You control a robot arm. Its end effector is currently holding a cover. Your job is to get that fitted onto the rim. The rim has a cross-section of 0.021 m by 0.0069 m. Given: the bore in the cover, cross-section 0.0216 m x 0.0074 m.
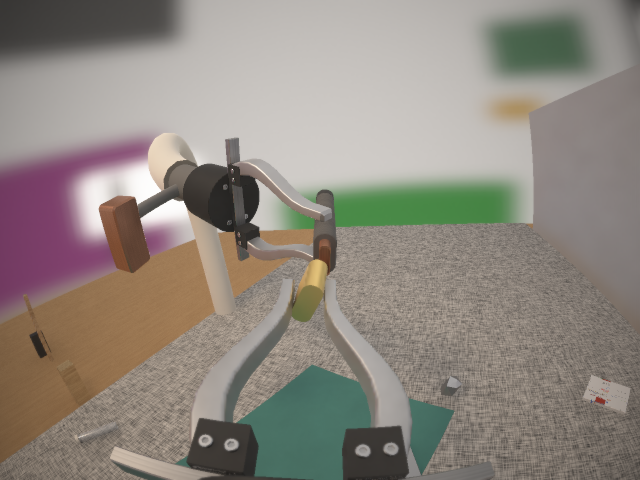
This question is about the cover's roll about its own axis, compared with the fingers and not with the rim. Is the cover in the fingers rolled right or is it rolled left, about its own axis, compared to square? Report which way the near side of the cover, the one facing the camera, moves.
right

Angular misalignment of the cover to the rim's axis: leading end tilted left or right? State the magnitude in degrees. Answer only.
right, 6°

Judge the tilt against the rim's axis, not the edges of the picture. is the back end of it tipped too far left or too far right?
left

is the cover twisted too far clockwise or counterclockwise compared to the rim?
clockwise
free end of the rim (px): [324, 261]
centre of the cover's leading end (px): [312, 277]
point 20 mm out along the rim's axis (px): [324, 281]
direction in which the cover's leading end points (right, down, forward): [0.12, -0.46, 0.88]
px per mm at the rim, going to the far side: 1.4
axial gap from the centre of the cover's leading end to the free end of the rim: 15.8 mm
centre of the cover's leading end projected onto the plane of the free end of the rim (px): [313, 262]
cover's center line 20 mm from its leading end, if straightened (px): [311, 301]
